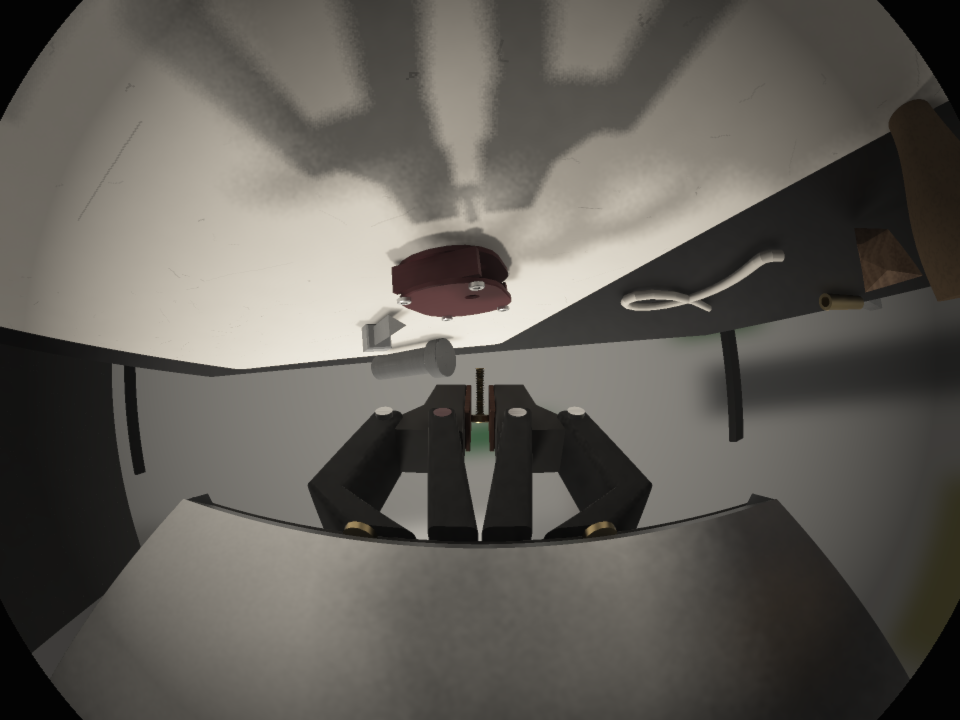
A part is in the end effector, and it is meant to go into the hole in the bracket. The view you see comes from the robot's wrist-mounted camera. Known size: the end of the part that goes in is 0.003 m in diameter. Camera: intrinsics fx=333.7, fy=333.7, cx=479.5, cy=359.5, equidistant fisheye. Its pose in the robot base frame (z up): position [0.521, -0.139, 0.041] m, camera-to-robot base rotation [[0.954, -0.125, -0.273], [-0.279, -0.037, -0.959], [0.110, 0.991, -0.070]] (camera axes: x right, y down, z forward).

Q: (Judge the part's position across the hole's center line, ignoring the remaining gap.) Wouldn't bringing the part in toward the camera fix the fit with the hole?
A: No

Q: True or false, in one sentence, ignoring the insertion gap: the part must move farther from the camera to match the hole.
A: True, it must move farther from the camera.

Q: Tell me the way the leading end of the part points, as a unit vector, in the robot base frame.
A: [0.10, -0.07, -0.99]

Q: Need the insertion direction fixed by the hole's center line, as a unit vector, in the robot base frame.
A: [0.00, 0.00, -1.00]

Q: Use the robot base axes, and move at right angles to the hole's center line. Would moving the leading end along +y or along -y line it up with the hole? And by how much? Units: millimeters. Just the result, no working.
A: -y, 2.7 mm

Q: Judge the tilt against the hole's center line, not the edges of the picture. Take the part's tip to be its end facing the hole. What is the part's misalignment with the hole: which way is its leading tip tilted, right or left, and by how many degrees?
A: Right, 6 degrees

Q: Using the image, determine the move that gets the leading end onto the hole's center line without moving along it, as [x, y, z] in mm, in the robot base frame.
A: [-0.8, -2.7, 0.0]

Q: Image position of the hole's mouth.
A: [472, 296]

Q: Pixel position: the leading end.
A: [480, 368]

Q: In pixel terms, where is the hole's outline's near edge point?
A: [472, 295]

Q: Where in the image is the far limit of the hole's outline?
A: [472, 298]

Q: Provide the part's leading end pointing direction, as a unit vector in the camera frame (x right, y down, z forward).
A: [0.00, -0.99, 0.11]

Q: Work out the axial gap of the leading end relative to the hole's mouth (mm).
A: 23.9 mm

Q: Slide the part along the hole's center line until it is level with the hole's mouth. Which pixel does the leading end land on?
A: [471, 294]

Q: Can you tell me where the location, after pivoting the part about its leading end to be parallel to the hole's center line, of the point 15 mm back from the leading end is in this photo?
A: [485, 415]

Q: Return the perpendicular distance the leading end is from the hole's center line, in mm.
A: 2.8 mm
